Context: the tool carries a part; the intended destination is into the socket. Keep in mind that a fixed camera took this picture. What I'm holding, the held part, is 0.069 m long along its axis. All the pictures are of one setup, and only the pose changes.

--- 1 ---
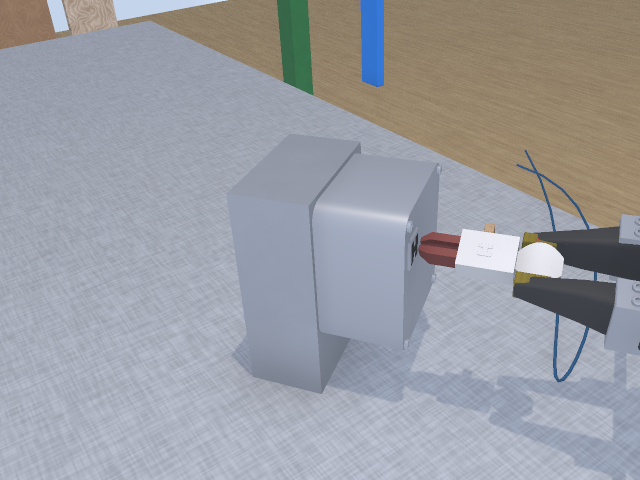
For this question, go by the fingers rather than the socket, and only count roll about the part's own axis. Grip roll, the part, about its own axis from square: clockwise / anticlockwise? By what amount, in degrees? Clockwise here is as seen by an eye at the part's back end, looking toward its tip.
Anticlockwise, 19 degrees
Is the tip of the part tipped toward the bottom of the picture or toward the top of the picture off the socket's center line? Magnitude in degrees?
0 degrees
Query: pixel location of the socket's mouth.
(414, 248)
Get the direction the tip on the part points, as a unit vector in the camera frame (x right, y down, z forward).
[-0.93, -0.15, 0.33]

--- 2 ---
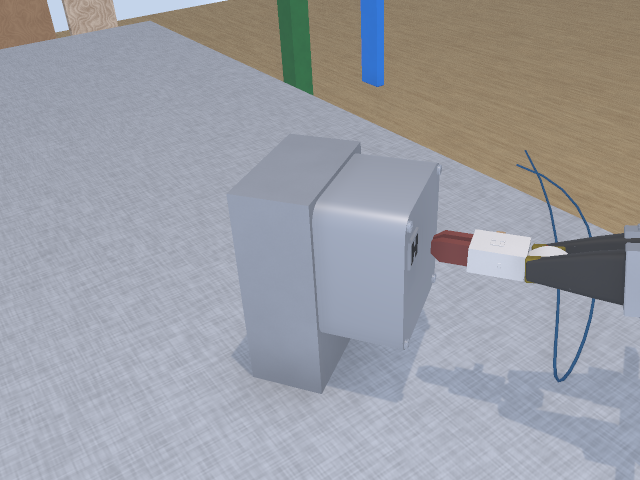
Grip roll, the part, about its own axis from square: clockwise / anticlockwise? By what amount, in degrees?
Anticlockwise, 18 degrees
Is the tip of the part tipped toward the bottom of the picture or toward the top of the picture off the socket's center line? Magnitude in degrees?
0 degrees
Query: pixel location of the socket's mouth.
(414, 248)
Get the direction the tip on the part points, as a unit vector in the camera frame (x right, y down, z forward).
[-0.93, -0.15, 0.33]

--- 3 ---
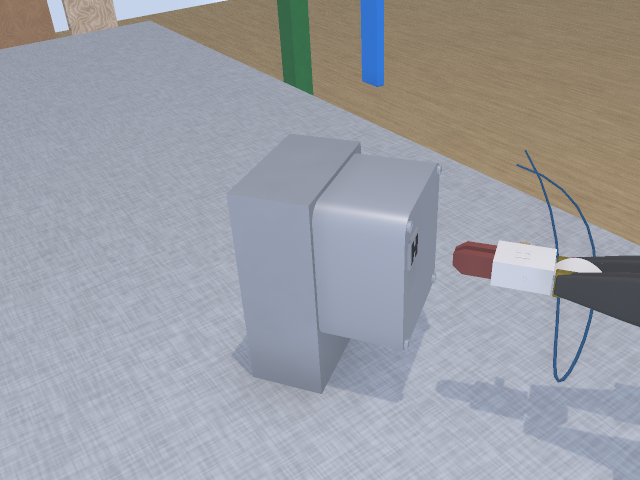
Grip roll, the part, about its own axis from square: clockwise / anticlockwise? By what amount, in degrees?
Anticlockwise, 19 degrees
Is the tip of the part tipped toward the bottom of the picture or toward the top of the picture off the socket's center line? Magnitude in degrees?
0 degrees
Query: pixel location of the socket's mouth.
(414, 248)
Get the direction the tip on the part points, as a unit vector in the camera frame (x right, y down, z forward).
[-0.93, -0.15, 0.33]

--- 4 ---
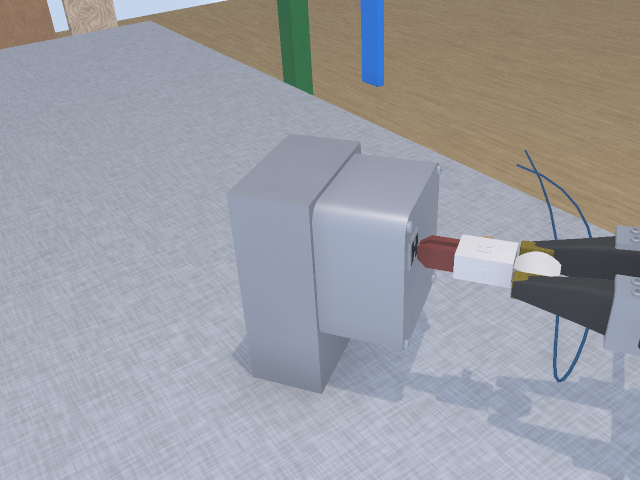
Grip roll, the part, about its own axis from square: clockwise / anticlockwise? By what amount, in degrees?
0 degrees
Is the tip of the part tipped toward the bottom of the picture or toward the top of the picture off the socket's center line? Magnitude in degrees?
0 degrees
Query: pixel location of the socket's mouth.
(414, 248)
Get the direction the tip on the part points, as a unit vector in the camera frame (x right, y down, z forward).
[-0.93, -0.15, 0.33]

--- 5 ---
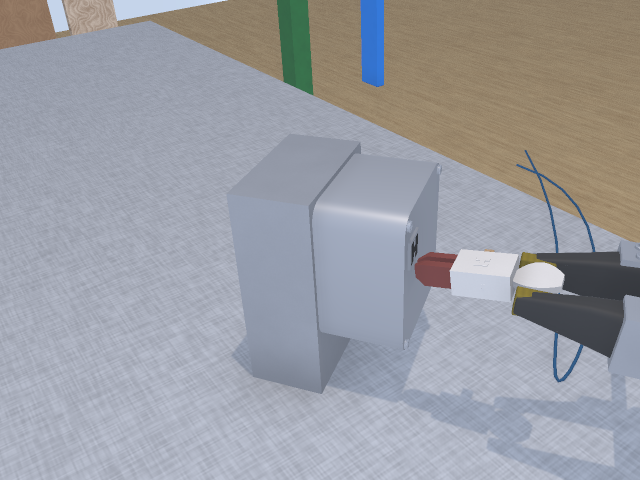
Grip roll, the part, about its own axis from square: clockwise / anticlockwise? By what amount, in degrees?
Clockwise, 1 degree
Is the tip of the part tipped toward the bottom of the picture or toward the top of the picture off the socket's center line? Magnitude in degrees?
Down, 4 degrees
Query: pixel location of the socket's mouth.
(414, 248)
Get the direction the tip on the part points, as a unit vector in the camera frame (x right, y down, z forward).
[-0.89, -0.08, 0.45]

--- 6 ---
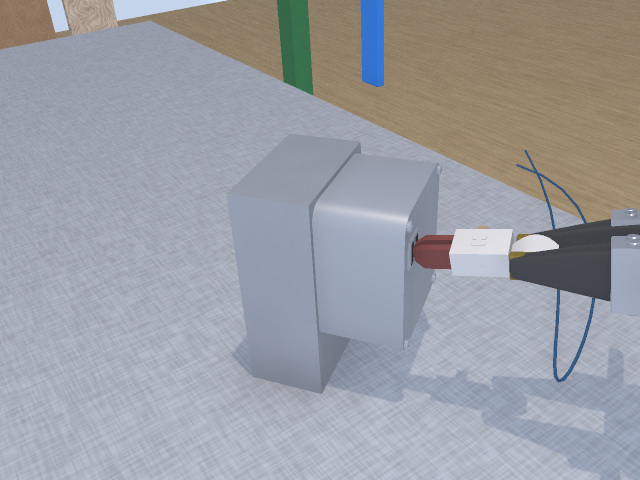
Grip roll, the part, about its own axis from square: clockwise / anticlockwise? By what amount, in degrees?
Anticlockwise, 20 degrees
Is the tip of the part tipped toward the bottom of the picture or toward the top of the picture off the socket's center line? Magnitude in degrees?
Down, 8 degrees
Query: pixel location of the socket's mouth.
(414, 248)
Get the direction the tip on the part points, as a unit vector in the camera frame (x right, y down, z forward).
[-0.92, -0.01, 0.40]

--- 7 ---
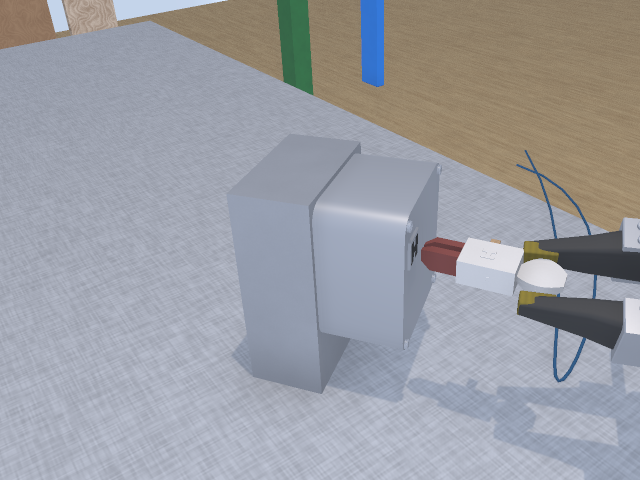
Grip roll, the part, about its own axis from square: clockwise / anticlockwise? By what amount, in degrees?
Clockwise, 17 degrees
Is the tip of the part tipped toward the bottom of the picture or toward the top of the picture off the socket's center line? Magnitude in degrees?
Up, 3 degrees
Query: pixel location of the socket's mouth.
(414, 248)
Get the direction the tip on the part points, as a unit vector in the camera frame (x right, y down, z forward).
[-0.89, -0.20, 0.40]

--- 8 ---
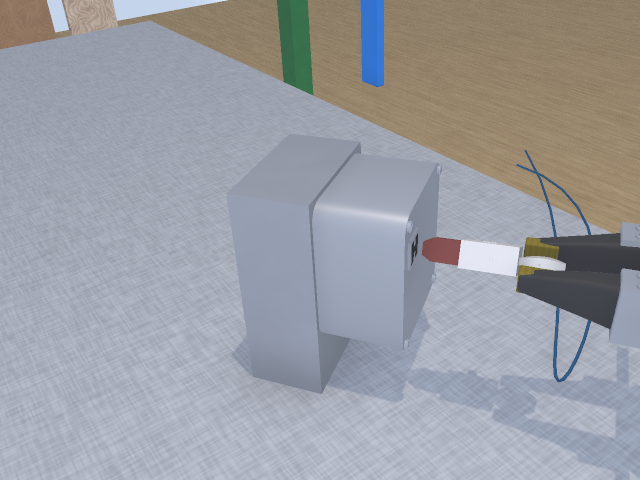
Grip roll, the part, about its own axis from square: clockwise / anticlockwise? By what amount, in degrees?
Clockwise, 30 degrees
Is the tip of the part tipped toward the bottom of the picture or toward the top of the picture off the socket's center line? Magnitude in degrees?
Down, 1 degree
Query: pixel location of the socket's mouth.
(414, 248)
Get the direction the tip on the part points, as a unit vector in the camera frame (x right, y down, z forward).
[-0.92, -0.13, 0.36]
